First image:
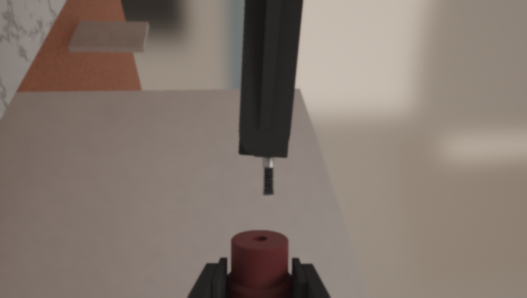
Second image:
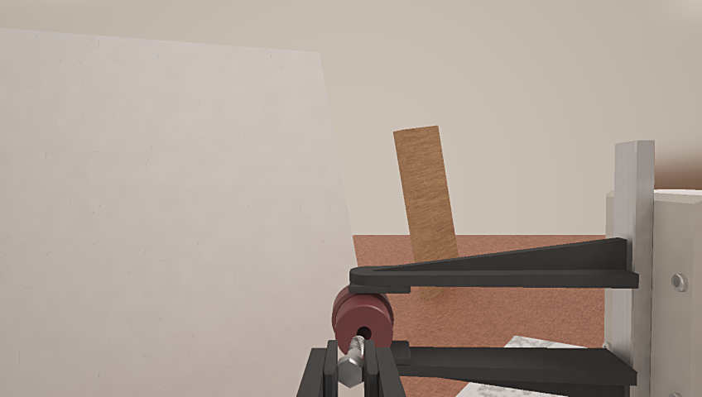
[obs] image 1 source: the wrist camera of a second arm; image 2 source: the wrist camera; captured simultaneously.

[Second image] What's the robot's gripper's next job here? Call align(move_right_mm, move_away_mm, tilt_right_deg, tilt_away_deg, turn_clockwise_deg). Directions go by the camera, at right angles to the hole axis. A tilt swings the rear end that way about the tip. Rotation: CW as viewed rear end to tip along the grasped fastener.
align(1.7, 2.7, 7, 0, 0)
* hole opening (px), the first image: (259, 238)
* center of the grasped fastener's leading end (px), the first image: (268, 195)
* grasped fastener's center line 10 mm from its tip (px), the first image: (268, 163)
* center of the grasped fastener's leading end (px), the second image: (358, 342)
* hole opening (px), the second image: (364, 333)
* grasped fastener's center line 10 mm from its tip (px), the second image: (354, 358)
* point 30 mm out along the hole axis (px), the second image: (368, 381)
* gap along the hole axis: 13.2 mm
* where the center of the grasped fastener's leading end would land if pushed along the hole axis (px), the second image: (357, 325)
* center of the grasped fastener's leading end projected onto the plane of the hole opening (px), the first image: (268, 236)
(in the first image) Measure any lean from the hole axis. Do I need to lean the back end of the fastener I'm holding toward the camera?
Yes.
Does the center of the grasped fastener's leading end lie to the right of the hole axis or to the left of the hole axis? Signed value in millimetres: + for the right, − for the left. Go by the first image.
2.5
